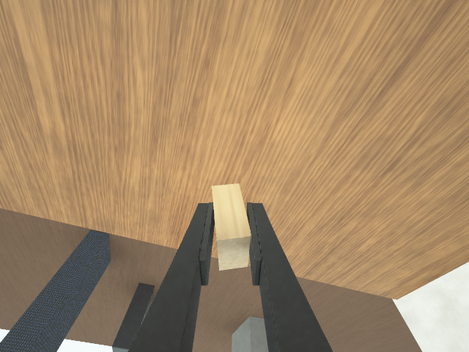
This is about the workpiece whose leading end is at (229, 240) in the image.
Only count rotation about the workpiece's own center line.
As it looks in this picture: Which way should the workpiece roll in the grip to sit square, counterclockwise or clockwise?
clockwise
